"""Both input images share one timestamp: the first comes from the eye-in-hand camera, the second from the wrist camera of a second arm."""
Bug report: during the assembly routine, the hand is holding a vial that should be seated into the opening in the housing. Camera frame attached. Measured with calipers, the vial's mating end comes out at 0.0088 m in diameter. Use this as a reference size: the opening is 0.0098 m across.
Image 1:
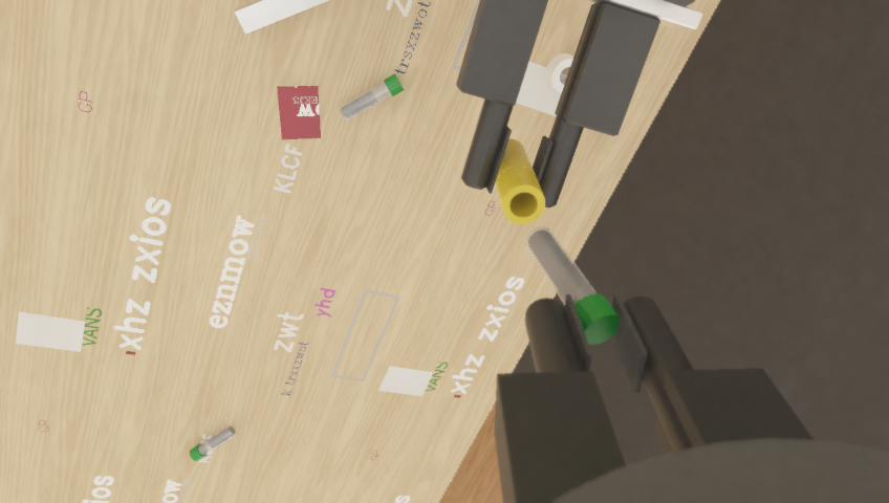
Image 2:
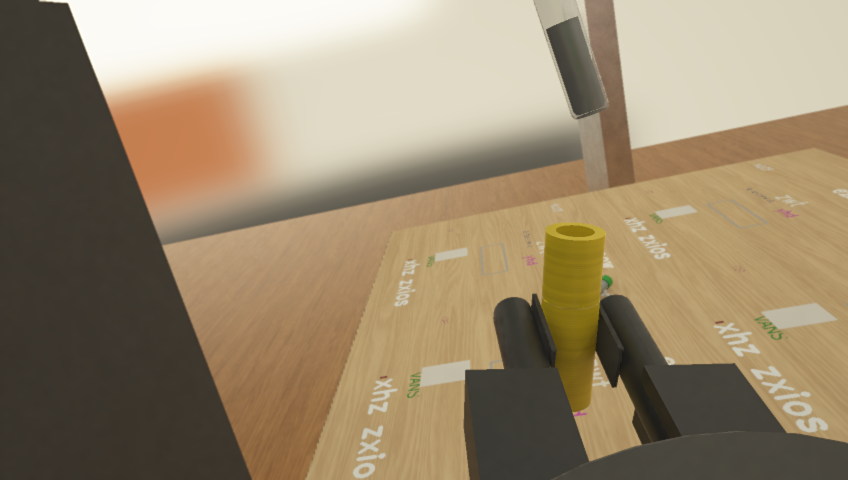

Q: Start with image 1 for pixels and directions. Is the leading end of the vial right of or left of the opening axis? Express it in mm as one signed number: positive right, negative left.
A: 1.0
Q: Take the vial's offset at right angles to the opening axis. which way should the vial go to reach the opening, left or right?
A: left
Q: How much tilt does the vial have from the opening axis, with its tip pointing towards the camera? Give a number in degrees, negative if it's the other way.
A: 18
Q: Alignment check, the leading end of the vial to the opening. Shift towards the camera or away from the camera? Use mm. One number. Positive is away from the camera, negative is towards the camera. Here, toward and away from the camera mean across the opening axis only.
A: 3.0
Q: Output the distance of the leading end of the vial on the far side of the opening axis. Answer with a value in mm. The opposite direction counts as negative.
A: -3.0
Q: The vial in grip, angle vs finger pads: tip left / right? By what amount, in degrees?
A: left, 17°
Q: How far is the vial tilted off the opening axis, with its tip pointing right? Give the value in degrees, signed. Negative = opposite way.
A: -12
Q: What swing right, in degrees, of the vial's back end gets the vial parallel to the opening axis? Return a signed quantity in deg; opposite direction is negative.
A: -12
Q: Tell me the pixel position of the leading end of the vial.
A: (537, 237)
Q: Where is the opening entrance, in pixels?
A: (523, 205)
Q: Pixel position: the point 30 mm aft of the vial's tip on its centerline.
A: (585, 305)
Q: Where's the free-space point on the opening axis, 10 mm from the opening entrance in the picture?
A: (527, 217)
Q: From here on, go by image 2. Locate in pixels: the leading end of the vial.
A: (591, 113)
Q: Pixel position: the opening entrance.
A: (575, 230)
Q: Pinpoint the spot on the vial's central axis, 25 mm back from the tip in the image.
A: (557, 8)
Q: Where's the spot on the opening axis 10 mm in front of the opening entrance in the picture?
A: (577, 193)
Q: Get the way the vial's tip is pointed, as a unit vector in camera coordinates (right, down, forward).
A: [0.36, 0.91, 0.19]
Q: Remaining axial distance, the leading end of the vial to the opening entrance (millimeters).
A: 30.1 mm
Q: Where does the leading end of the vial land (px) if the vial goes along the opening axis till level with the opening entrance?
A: (582, 234)
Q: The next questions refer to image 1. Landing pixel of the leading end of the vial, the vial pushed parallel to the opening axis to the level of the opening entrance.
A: (524, 196)
